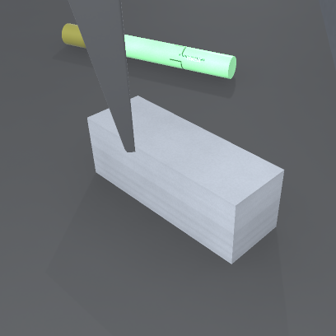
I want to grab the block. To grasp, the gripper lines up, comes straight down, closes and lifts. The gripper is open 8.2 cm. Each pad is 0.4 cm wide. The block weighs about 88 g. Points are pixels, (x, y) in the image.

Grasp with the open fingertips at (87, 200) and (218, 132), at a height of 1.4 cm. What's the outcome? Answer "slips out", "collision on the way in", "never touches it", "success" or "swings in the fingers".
success
